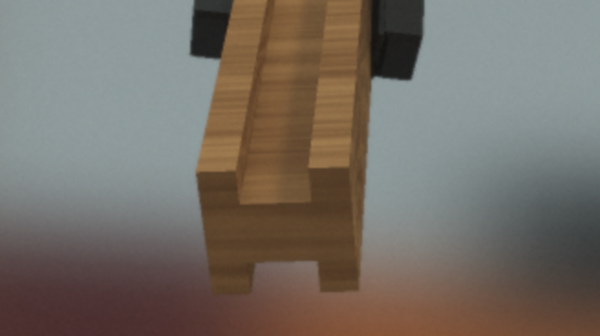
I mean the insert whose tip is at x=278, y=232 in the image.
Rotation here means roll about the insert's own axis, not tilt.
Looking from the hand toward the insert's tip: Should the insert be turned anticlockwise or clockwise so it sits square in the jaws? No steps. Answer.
Anticlockwise
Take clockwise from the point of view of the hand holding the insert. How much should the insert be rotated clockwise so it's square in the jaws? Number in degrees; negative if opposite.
-11.6
